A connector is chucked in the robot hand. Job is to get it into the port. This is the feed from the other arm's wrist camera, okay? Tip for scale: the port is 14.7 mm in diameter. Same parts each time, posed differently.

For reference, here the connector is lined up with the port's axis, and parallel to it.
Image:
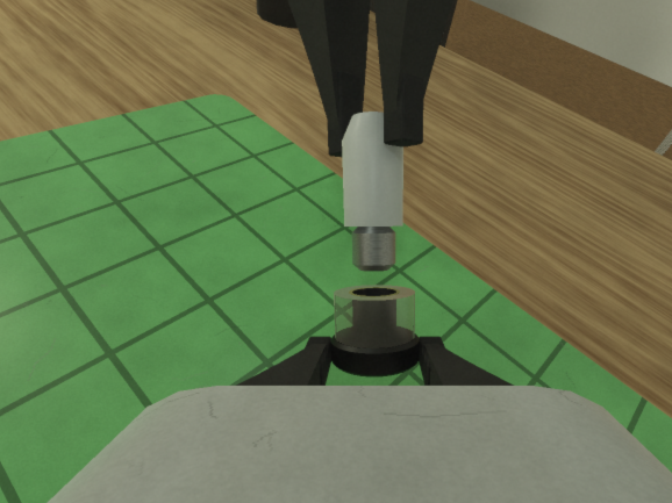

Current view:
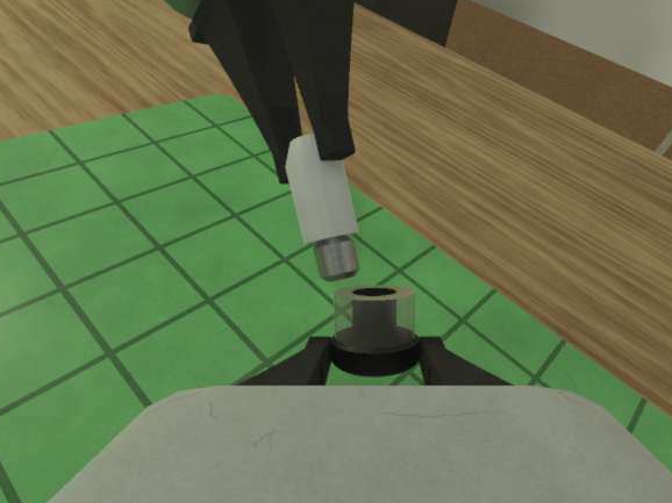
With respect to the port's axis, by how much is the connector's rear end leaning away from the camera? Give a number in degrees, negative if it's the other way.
5
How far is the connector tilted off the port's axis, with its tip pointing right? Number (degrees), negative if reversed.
12
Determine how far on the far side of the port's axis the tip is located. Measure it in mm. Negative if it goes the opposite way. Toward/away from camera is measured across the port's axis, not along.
6
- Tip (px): (341, 278)
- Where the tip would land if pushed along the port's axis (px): (341, 289)
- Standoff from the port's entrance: 4 mm

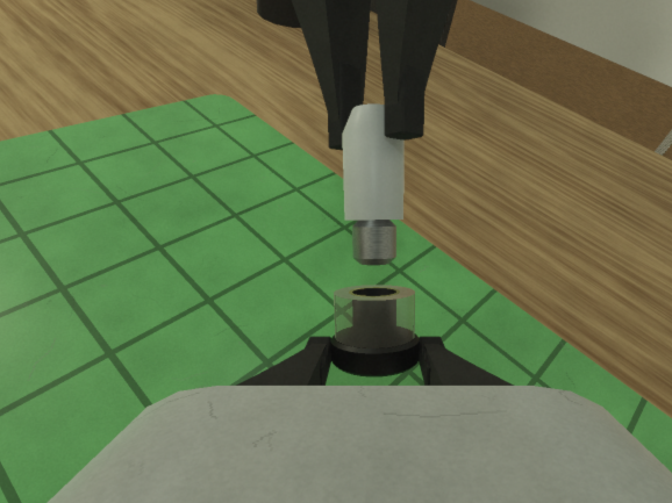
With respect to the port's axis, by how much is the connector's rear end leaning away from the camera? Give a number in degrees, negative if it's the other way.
0
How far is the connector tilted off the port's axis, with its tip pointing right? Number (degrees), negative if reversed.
0
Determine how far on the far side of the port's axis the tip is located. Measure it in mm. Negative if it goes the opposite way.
0
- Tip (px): (374, 263)
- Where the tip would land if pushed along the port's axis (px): (374, 291)
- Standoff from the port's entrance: 9 mm

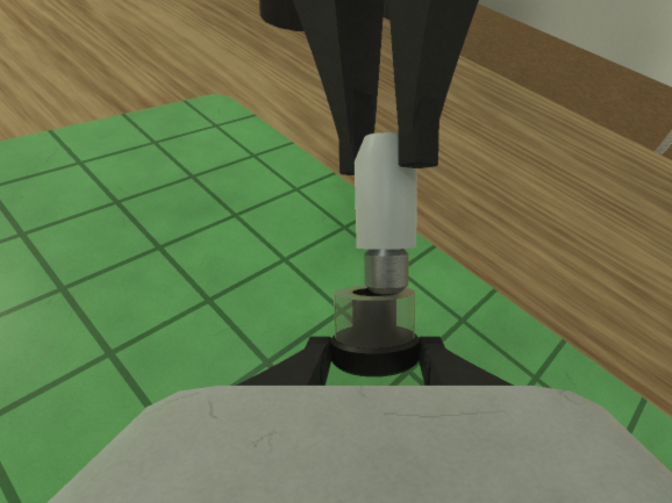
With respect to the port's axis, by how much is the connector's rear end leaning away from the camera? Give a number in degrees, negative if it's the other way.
0
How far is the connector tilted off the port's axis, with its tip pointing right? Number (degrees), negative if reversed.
0
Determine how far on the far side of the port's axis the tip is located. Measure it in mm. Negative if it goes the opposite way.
-4
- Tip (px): (386, 290)
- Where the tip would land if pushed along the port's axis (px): (386, 294)
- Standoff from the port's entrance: 1 mm

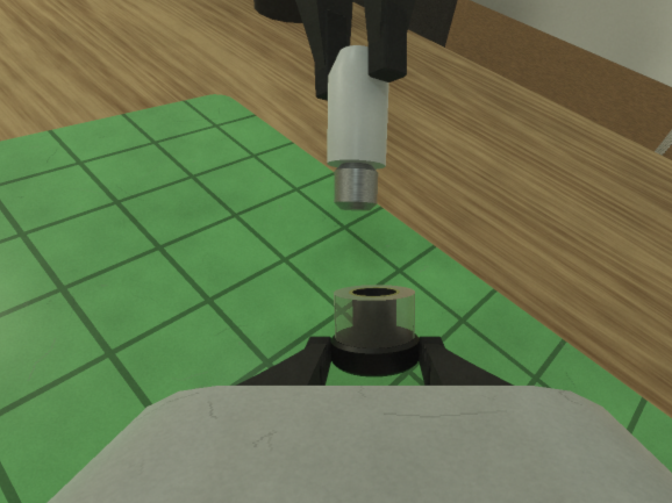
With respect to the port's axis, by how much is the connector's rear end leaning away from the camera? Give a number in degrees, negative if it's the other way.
2
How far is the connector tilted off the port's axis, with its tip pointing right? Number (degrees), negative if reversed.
-3
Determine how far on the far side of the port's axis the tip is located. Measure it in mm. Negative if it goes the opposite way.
4
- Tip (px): (355, 209)
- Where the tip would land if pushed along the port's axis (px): (357, 289)
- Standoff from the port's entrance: 27 mm

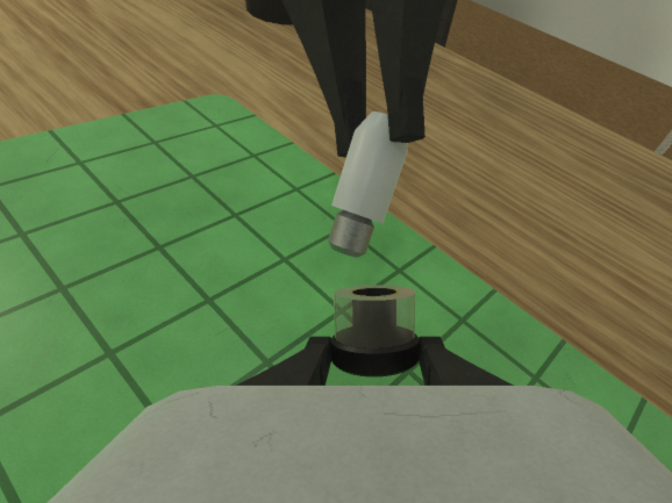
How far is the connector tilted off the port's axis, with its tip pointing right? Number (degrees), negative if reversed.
-20
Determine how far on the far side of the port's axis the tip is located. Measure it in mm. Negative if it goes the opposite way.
12
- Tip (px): (344, 252)
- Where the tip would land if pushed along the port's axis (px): (345, 286)
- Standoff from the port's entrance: 12 mm

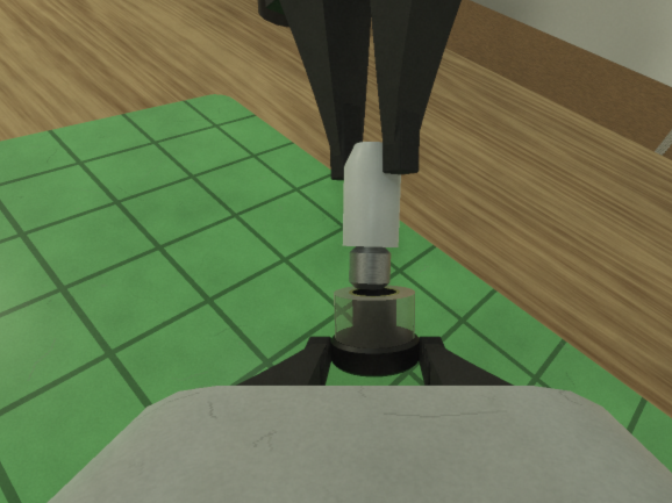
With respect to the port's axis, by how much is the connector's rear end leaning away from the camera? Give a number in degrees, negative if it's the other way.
4
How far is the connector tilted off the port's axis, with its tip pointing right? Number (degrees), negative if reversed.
-2
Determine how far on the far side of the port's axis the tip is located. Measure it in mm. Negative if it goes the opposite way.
4
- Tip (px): (369, 287)
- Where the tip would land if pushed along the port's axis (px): (369, 289)
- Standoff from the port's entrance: 1 mm

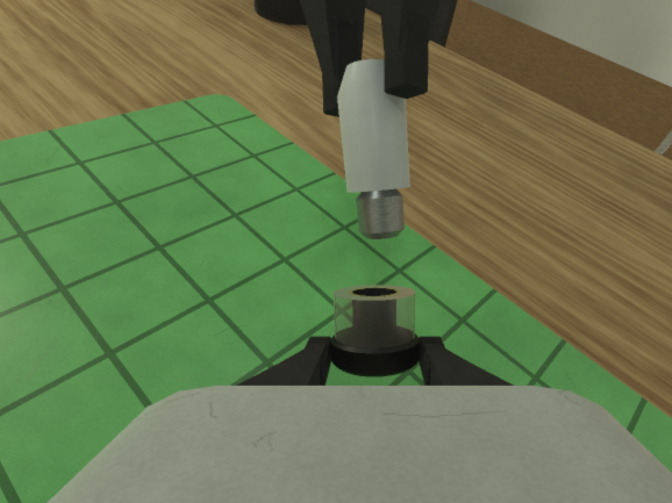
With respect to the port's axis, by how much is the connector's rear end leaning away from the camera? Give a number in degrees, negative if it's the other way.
-6
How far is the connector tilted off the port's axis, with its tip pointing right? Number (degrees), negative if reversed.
4
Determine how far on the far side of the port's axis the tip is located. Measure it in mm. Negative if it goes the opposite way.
-5
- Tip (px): (382, 236)
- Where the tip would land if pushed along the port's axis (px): (382, 294)
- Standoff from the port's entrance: 18 mm
